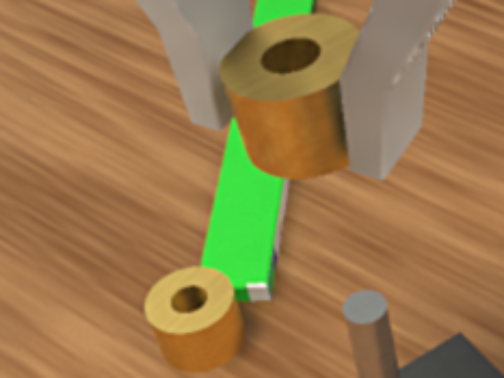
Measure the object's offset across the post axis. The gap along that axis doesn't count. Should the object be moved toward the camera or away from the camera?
toward the camera
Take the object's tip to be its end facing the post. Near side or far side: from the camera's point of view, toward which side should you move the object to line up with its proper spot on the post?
Near side
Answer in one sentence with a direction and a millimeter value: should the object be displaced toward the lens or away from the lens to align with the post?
It should be displaced 1.7 mm toward the lens.
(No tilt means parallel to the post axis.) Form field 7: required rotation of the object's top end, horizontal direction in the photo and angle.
Right, 3°
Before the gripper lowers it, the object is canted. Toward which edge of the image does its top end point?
Left
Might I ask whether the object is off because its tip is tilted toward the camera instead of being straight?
Yes
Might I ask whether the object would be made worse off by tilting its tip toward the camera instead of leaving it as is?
Yes
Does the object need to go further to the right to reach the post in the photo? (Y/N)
Y
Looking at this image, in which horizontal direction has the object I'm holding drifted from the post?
To the left.
